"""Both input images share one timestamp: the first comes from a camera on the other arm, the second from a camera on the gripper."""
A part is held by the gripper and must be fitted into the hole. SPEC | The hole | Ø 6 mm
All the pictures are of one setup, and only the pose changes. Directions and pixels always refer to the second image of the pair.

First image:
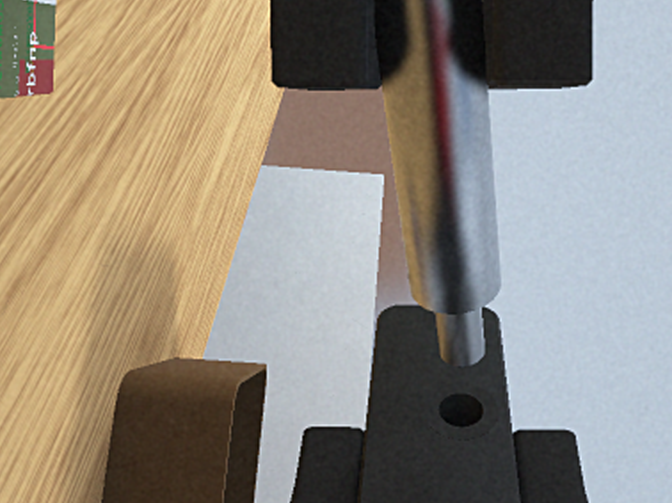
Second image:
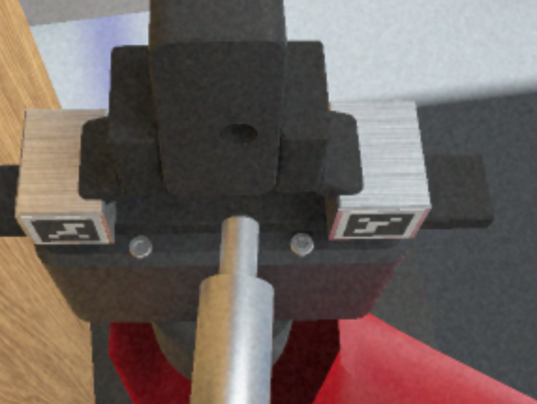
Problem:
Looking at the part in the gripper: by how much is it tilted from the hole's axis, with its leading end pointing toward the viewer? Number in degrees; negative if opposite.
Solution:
1
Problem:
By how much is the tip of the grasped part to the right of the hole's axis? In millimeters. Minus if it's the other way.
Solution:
-0.2
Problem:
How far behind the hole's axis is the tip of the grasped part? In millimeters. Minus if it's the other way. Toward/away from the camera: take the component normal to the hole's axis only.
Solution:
3.9
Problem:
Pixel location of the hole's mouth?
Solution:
(238, 134)

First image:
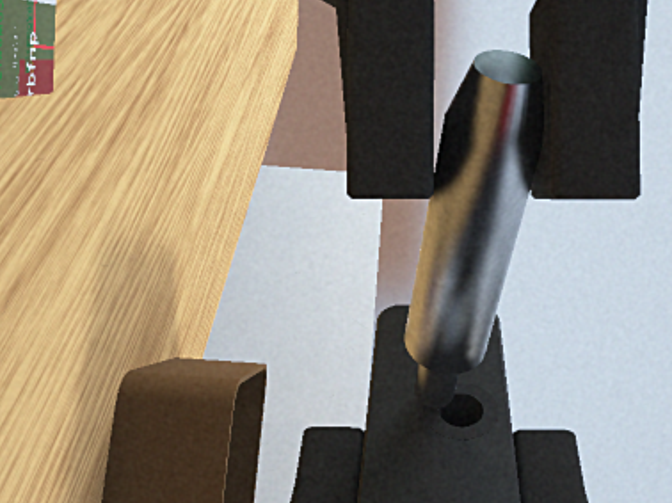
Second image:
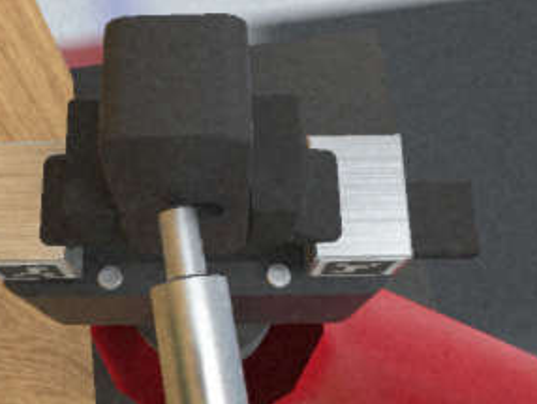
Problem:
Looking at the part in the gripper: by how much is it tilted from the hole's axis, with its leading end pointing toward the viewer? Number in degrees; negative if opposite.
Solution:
8
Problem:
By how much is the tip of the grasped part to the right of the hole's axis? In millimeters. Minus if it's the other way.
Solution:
-3.9
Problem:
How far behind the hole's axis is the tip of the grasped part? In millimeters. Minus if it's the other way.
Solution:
-2.1
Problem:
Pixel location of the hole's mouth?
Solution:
(203, 209)

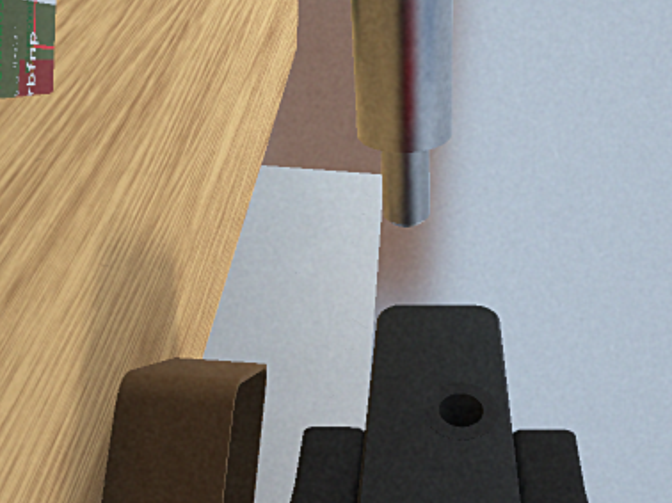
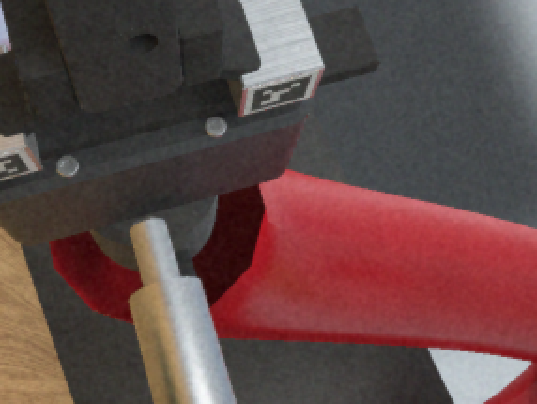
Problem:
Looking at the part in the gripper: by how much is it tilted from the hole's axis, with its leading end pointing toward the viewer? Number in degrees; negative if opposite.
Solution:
-2
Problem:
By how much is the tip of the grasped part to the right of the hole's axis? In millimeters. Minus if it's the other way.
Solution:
-6.7
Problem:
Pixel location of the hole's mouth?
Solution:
(140, 44)
